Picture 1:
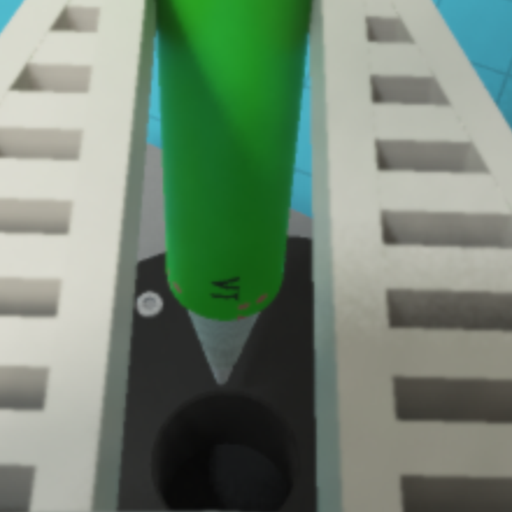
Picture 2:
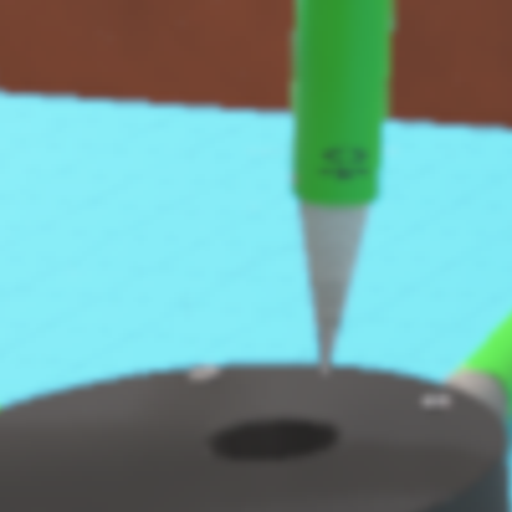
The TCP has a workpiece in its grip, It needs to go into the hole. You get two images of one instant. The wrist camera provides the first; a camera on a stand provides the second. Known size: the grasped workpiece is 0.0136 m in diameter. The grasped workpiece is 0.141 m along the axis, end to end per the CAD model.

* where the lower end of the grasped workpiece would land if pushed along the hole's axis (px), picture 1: (222, 402)
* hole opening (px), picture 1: (225, 461)
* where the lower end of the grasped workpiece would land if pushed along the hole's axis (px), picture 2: (331, 434)
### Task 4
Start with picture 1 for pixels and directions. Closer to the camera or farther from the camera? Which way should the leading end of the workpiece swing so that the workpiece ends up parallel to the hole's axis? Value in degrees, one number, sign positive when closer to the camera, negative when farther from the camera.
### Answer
-7.9
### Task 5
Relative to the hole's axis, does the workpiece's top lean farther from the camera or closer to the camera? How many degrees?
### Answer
farther, 7.9°
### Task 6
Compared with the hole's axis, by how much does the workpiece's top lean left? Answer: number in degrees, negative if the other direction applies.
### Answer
-2.0
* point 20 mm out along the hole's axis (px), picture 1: (223, 419)
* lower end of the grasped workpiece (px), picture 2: (325, 371)
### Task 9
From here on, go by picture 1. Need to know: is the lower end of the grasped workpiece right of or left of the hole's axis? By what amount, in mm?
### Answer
0 mm
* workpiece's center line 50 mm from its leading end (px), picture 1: (228, 156)
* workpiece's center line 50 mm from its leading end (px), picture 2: (341, 51)
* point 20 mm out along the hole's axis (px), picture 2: (262, 311)
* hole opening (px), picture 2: (274, 438)
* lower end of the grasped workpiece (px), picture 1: (221, 380)
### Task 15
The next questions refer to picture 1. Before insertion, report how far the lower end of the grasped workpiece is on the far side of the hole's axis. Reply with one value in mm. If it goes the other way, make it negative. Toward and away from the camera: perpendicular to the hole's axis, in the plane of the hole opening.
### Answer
8
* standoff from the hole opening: 10 mm
